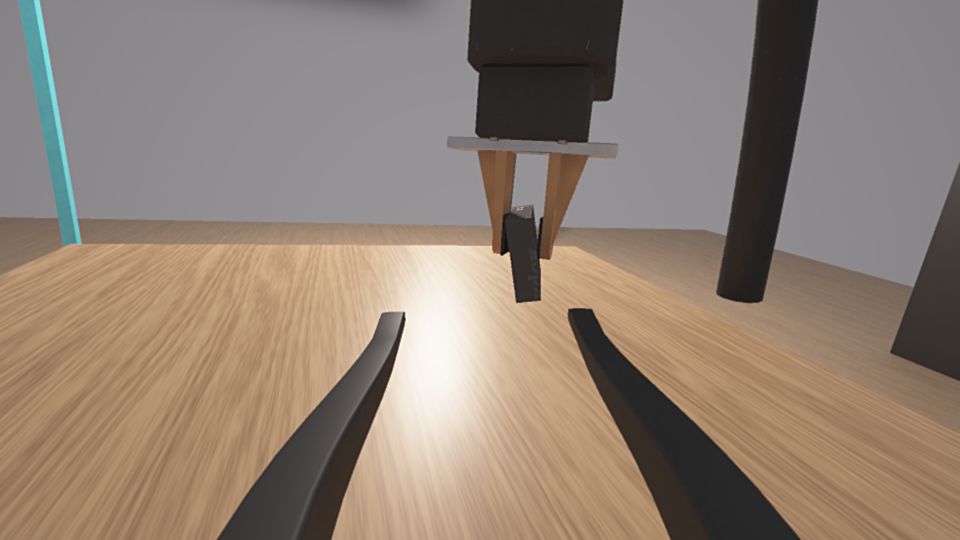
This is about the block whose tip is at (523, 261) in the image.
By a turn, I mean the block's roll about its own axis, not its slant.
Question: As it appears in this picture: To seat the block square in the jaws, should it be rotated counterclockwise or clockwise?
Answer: Clockwise
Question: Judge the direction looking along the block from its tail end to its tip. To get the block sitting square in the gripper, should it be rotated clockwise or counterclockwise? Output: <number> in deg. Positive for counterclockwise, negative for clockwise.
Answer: 12
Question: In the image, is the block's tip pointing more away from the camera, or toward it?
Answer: Toward
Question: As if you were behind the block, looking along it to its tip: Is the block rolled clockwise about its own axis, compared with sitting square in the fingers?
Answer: Yes
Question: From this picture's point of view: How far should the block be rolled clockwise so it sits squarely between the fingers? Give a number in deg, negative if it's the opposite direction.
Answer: 12
